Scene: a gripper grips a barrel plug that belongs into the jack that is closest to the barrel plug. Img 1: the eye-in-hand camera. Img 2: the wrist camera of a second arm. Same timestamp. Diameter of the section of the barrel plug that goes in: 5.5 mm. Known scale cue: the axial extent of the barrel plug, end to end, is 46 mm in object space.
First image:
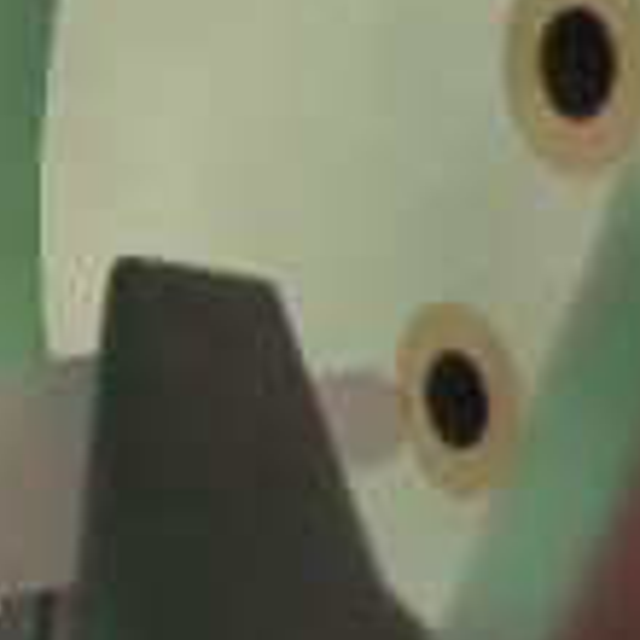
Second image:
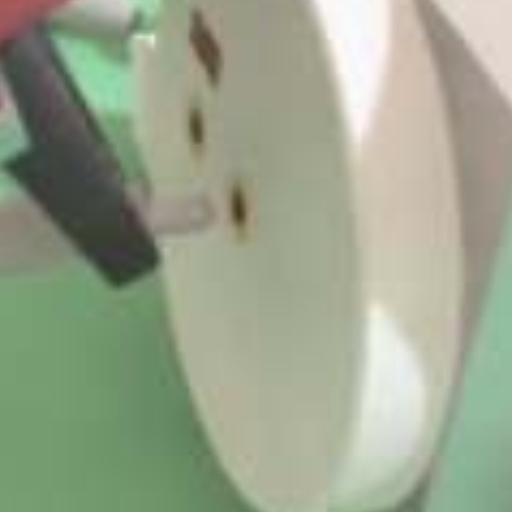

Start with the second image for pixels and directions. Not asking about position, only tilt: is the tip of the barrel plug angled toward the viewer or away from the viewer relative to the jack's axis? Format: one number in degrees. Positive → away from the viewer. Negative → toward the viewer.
-1
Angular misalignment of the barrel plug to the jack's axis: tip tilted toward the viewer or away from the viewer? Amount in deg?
Toward, 1 degree
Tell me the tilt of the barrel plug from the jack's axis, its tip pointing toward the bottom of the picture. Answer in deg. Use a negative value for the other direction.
1
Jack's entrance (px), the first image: (456, 400)
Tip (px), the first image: (387, 414)
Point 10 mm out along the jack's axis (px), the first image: (315, 428)
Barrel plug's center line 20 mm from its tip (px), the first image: (83, 468)
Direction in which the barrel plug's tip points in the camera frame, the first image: [0.86, -0.18, 0.48]
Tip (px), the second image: (208, 212)
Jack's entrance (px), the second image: (238, 208)
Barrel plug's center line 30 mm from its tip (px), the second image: (23, 235)
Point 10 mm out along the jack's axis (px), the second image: (178, 216)
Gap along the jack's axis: 5.0 mm
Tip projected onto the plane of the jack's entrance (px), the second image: (238, 208)
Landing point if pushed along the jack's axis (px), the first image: (456, 400)
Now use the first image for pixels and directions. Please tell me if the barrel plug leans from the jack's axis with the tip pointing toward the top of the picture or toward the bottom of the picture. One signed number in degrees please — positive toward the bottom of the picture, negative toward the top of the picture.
1
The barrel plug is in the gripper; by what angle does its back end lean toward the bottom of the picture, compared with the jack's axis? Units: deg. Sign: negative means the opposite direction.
-1
